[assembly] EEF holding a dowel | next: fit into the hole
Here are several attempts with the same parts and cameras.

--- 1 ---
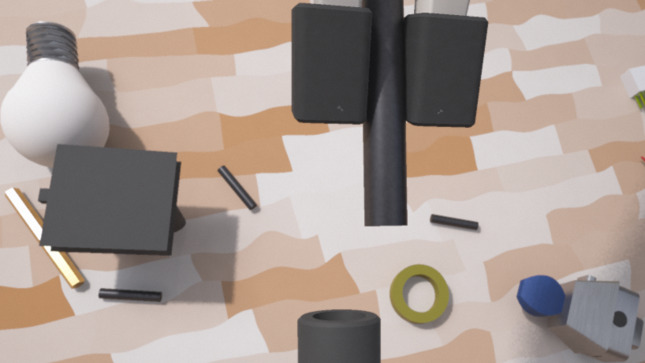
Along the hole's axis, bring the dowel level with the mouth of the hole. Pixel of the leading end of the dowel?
(386, 302)

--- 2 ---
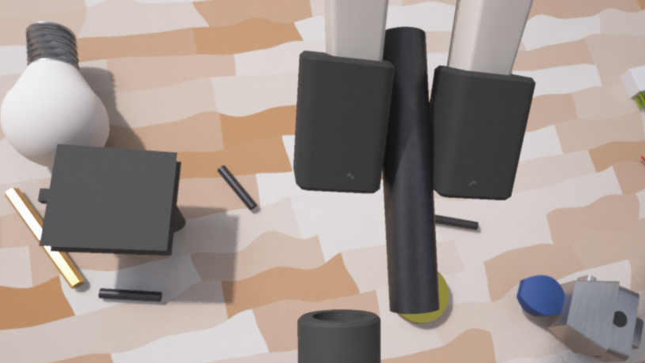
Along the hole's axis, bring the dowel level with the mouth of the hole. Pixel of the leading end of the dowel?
(414, 314)

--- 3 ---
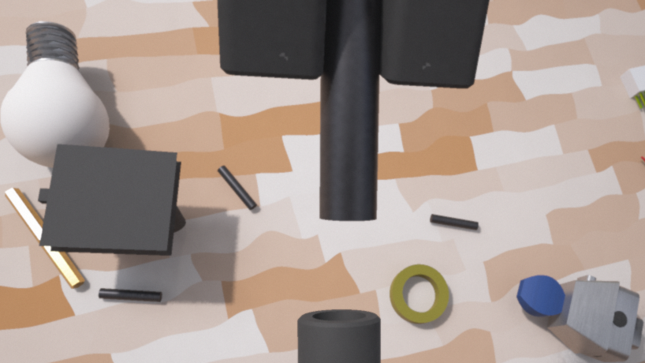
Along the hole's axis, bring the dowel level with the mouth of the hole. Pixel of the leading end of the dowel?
(348, 327)

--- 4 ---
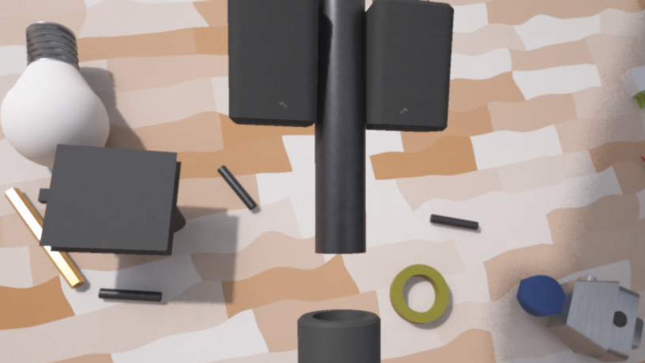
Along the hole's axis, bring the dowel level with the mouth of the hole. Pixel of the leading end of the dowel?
(340, 315)

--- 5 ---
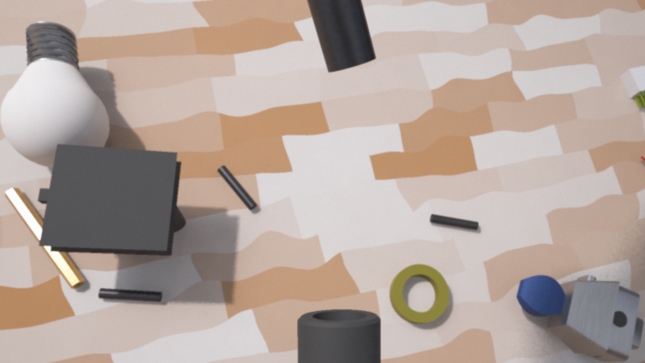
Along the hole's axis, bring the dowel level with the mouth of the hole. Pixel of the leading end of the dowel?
(352, 314)

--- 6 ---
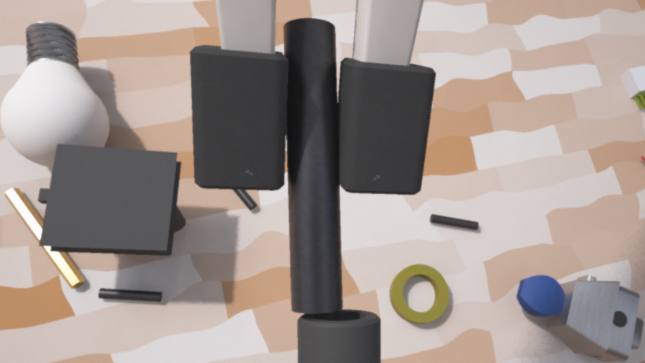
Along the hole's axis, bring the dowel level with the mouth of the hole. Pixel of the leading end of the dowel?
(317, 316)
